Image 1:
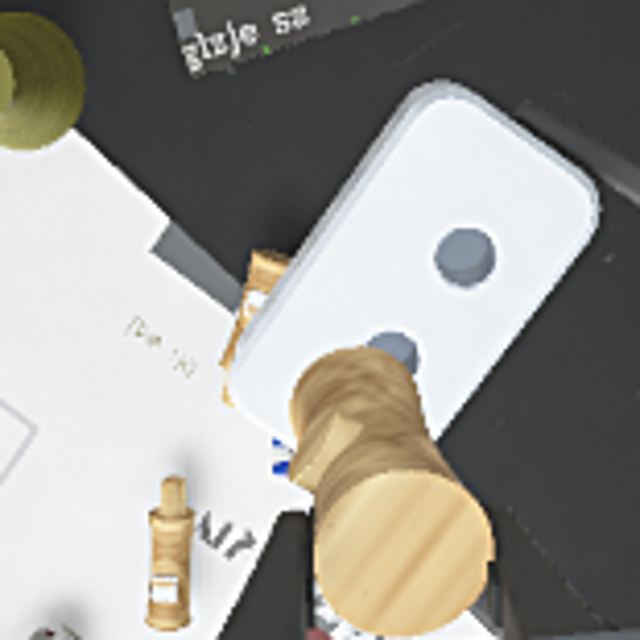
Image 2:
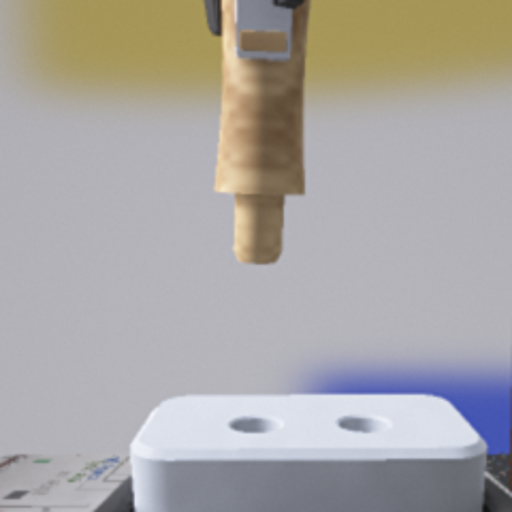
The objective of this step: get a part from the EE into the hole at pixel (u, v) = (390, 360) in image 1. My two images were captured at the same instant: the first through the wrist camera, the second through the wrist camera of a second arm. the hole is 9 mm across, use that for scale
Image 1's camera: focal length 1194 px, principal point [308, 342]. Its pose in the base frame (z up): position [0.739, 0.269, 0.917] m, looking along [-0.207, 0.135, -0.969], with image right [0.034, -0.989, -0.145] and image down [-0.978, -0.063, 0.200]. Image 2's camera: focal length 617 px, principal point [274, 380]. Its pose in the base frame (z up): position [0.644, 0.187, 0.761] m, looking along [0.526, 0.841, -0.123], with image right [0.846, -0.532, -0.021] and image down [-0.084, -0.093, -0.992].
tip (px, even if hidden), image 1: [345, 380]
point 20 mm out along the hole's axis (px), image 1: [396, 402]
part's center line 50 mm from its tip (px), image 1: [402, 551]
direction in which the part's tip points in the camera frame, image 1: [-0.07, -0.27, 0.96]
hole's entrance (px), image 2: [255, 423]
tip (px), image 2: [257, 261]
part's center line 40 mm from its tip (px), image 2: [266, 8]
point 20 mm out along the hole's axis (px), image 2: [253, 312]
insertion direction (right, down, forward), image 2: [0.01, 0.97, 0.26]
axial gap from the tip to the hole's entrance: 0.0280 m
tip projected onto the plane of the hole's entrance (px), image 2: [260, 408]
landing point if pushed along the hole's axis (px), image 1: [344, 324]

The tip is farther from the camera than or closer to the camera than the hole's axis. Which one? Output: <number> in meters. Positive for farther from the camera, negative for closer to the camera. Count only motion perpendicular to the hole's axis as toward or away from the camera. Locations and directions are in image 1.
-0.0061

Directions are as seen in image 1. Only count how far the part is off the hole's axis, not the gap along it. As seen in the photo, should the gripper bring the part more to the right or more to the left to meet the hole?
It should bring it more to the right.

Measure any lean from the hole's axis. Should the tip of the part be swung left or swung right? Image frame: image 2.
It should be swung right.

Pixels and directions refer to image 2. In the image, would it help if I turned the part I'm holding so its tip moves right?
Yes
